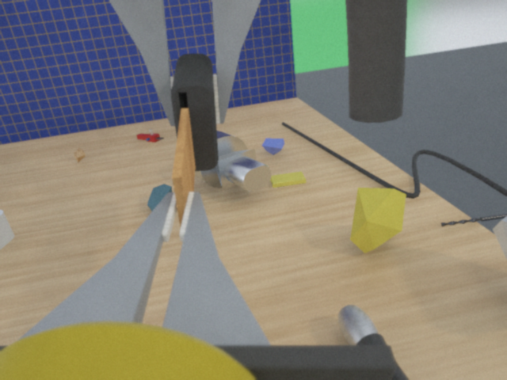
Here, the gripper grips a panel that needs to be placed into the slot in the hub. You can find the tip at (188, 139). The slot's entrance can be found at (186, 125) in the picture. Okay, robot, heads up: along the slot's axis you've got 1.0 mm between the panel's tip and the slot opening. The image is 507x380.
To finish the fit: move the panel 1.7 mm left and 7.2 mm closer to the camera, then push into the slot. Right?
No. Swing the panel's tail end 2° closer to the camera, pivoting on its tip. Then make that move, and slide it straight in.
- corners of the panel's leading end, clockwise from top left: (181, 108), (188, 108), (195, 166), (188, 167)
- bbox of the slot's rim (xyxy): [178, 91, 193, 155]
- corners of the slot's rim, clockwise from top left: (178, 92), (186, 91), (193, 155), (186, 155)
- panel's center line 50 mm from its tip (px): (183, 199)
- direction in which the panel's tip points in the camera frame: [-0.09, -0.61, 0.79]
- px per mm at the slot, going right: 2.0
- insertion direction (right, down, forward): [-0.11, -0.59, 0.80]
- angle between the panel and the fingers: 6°
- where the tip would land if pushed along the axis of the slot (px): (188, 138)
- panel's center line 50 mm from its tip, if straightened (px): (184, 196)
